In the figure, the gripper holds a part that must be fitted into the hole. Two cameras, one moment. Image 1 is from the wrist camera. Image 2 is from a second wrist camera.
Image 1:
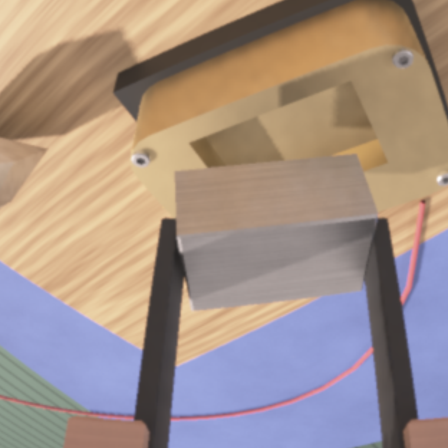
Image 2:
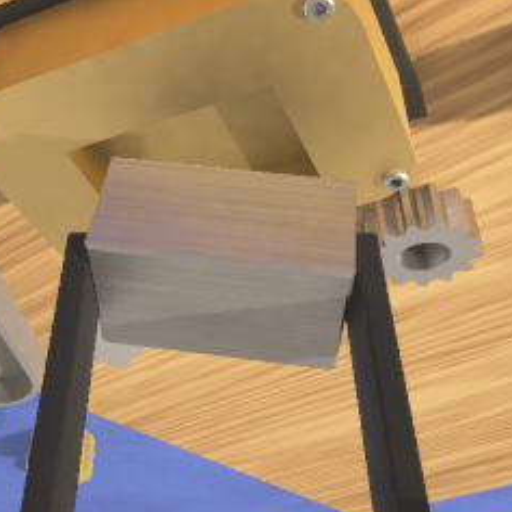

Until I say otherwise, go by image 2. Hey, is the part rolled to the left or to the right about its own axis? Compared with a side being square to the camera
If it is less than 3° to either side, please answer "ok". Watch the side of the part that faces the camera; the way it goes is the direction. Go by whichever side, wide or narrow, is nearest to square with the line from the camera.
left
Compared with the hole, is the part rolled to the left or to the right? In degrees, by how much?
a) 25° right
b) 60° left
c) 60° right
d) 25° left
a
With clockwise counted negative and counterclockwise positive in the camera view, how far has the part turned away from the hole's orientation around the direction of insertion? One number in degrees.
-25°
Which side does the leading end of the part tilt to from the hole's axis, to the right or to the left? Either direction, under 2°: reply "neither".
right
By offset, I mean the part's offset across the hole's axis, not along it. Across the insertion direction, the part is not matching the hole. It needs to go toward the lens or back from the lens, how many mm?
Back from the lens, 3 mm.
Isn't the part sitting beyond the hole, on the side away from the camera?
No
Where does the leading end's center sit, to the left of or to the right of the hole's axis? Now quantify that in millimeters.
right, 7 mm
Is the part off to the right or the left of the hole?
It's off to the right.
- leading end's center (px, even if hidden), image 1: [266, 202]
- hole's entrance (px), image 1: [291, 153]
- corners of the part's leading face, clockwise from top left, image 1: [177, 170], [353, 153], [343, 229], [189, 246]
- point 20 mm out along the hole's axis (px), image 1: [296, 210]
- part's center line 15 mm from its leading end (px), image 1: [275, 249]
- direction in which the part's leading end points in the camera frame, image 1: [-0.14, -0.66, 0.74]
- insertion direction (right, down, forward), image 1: [-0.04, -0.68, 0.73]
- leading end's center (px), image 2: [231, 219]
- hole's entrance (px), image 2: [198, 172]
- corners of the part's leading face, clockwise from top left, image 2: [116, 157], [352, 180], [334, 276], [128, 252]
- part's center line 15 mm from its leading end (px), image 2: [221, 285]
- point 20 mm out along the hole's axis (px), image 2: [192, 250]
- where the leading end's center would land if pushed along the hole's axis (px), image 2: [233, 163]
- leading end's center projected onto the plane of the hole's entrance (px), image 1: [264, 161]
